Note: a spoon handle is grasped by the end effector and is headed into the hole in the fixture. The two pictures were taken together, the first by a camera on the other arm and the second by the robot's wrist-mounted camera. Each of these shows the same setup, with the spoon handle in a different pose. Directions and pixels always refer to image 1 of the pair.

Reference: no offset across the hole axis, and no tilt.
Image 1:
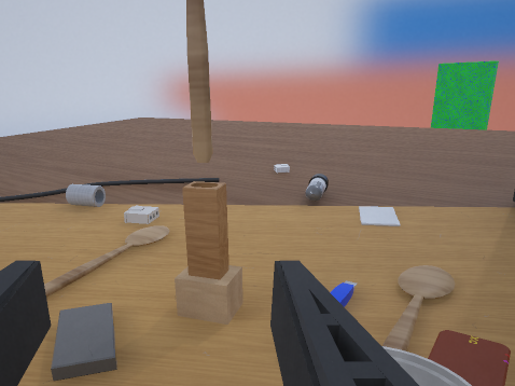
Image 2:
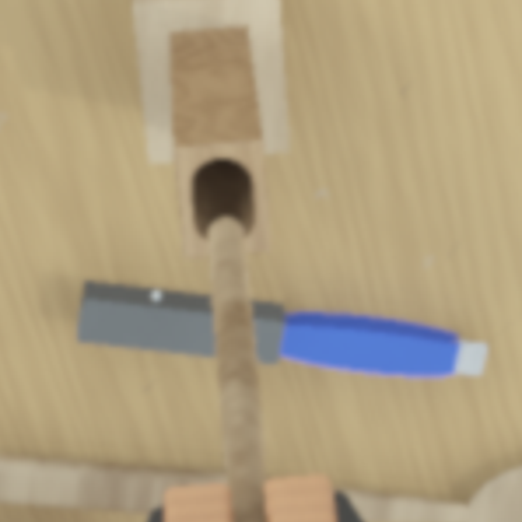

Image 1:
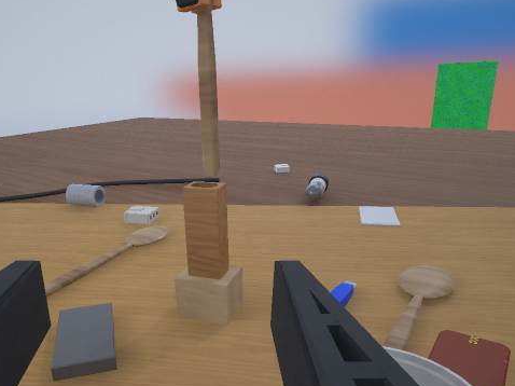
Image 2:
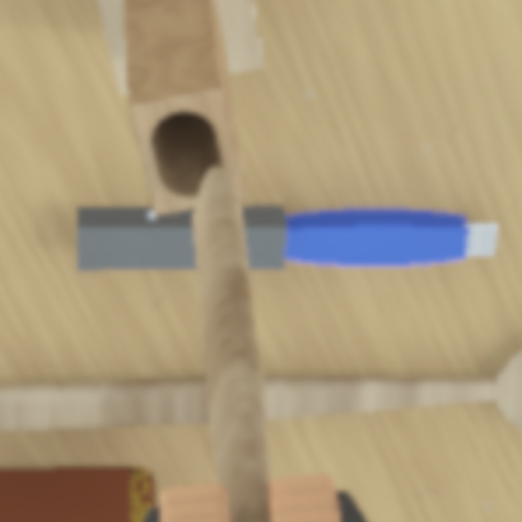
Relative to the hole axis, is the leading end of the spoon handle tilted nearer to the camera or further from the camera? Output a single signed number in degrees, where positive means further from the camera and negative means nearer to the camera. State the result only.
0

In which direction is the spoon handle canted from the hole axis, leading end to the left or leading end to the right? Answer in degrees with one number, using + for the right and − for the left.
0

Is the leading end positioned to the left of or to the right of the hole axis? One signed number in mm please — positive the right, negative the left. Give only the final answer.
4
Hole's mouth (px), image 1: (204, 185)
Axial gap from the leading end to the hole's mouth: 4 mm

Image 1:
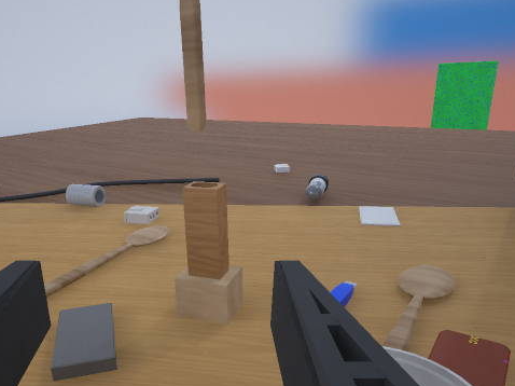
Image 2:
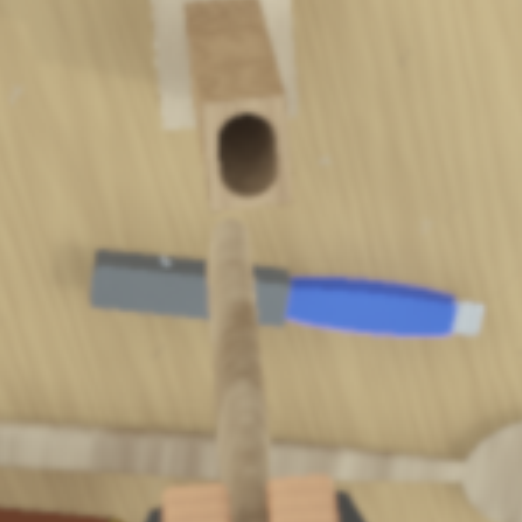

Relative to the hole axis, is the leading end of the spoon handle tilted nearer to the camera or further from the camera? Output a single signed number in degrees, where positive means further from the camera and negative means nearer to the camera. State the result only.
2

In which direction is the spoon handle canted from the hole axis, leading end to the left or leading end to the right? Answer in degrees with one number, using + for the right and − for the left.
0

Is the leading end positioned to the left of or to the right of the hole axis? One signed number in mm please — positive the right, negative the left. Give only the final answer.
-2
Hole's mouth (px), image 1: (204, 185)
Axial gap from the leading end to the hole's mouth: 26 mm

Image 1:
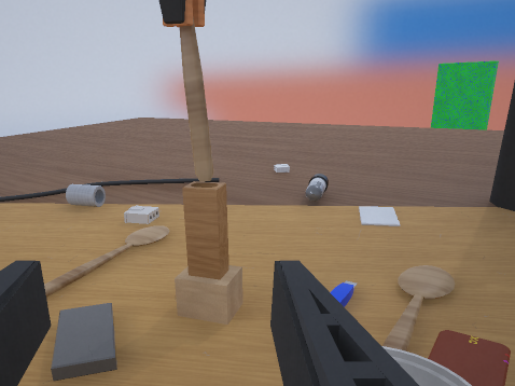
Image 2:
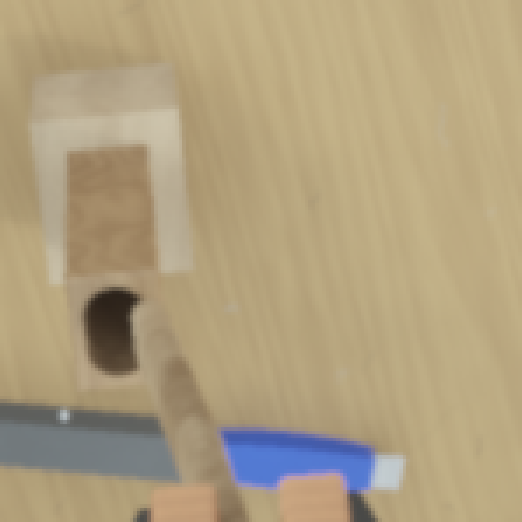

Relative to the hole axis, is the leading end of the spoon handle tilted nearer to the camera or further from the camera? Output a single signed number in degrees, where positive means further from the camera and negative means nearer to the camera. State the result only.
-9

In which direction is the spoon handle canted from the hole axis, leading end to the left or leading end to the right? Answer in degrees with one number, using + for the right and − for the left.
4

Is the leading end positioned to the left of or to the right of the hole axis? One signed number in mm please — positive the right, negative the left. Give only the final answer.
1

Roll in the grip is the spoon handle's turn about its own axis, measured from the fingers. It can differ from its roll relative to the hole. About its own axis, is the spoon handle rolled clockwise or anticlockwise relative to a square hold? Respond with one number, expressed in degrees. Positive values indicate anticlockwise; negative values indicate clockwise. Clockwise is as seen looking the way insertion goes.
1
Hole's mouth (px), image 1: (204, 185)
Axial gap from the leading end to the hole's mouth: 1 mm
